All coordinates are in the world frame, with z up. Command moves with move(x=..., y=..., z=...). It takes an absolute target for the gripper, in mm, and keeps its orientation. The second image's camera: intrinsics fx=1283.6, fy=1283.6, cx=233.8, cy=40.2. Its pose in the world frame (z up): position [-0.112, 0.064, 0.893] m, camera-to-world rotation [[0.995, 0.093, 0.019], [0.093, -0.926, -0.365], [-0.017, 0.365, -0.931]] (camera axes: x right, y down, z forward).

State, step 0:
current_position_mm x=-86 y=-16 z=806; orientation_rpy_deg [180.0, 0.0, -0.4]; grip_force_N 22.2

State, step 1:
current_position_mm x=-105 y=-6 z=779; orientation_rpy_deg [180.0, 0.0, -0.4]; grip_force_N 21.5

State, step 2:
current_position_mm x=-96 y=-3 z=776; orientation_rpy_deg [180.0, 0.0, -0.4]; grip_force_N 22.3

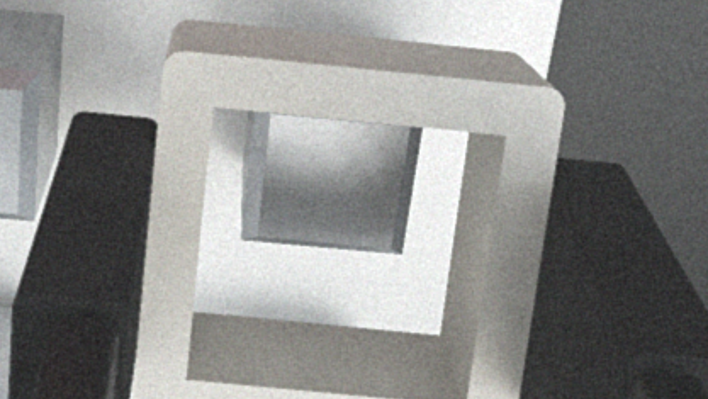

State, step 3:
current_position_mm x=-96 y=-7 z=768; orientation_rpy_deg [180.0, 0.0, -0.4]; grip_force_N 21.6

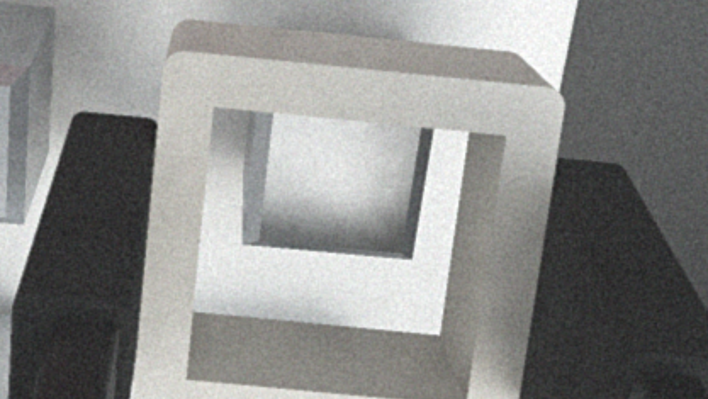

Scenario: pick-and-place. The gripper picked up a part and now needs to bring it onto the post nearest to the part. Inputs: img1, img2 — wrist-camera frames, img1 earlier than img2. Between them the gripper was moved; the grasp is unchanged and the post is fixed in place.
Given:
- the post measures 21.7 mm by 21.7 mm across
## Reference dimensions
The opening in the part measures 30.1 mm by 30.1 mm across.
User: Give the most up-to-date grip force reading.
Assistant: 21.6 N
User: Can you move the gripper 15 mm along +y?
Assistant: move(x=-96, y=8, z=768)
